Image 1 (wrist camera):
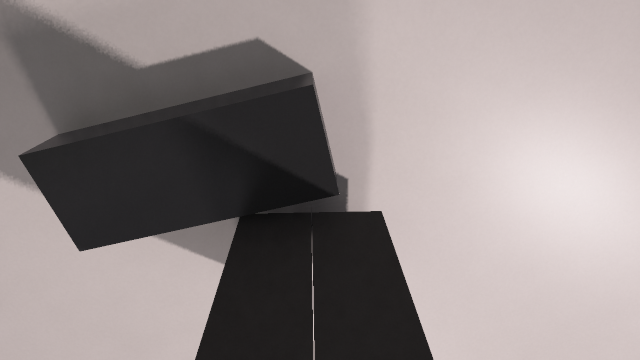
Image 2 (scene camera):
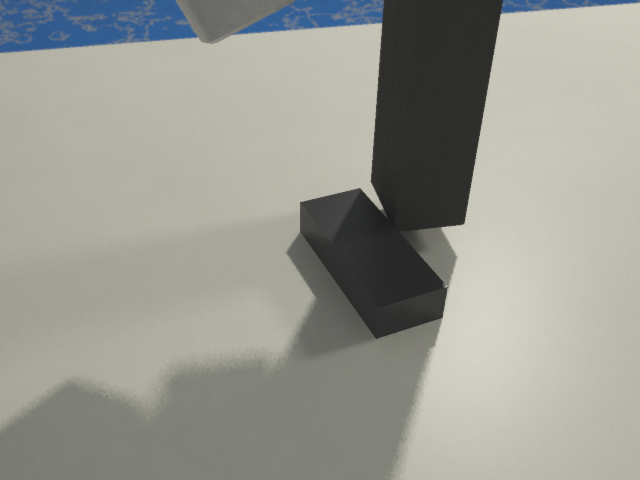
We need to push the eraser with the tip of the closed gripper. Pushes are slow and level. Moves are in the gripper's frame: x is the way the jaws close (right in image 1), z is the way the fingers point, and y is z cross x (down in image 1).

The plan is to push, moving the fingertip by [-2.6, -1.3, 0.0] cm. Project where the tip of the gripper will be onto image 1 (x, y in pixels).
[180, 205]

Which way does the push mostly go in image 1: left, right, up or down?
left

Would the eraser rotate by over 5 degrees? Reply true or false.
true
